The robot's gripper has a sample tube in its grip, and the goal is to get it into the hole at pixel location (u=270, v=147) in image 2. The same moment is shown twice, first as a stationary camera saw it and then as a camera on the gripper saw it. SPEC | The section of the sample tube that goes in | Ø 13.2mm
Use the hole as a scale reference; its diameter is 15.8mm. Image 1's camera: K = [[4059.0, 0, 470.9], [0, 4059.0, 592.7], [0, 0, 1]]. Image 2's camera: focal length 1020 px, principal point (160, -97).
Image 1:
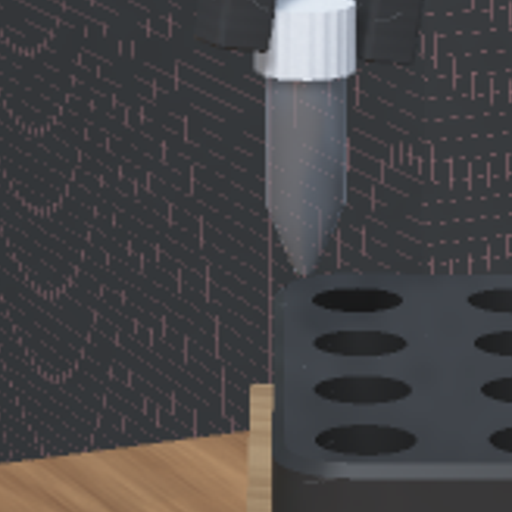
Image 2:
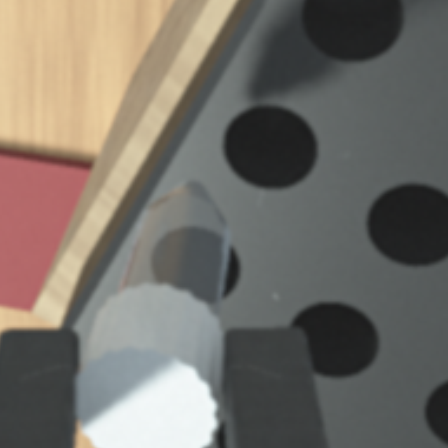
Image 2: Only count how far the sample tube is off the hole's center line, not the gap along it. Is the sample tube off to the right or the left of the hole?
It's off to the left.
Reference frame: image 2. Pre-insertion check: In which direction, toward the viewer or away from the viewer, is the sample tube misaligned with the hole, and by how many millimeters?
Away from the viewer, 1.9 mm
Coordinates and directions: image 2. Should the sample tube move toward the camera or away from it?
toward
